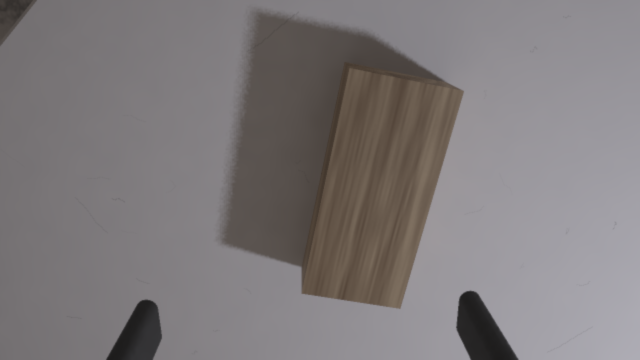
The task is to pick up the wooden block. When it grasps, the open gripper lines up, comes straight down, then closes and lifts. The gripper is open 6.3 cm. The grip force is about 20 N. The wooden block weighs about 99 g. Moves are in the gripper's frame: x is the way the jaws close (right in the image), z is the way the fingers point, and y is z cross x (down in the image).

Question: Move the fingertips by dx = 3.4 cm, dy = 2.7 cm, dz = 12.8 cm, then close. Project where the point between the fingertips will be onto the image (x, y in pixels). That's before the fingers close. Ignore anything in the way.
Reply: (378, 202)

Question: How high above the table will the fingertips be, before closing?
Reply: 2.6 cm

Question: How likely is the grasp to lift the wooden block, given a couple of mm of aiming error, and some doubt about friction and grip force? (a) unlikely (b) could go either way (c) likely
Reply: b

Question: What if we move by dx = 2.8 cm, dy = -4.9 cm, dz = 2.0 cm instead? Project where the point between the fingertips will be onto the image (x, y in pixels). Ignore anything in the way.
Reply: (432, 66)

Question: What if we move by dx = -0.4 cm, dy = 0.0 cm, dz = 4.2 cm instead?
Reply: (293, 230)
